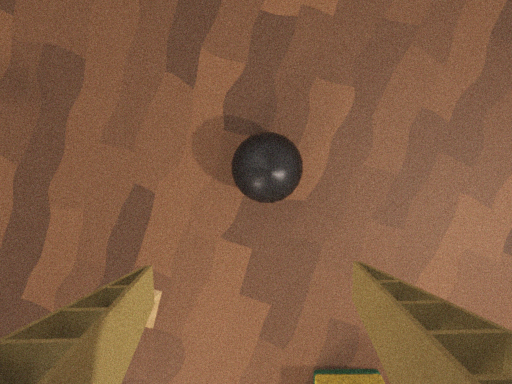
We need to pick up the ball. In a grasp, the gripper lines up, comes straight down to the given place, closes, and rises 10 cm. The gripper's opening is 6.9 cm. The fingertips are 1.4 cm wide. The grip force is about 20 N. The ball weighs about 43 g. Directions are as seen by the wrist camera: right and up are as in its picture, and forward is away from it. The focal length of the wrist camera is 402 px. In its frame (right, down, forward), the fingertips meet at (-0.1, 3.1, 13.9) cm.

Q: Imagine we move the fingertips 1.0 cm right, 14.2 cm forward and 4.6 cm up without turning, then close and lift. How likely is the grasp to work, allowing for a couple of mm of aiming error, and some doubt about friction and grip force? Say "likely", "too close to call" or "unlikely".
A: too close to call
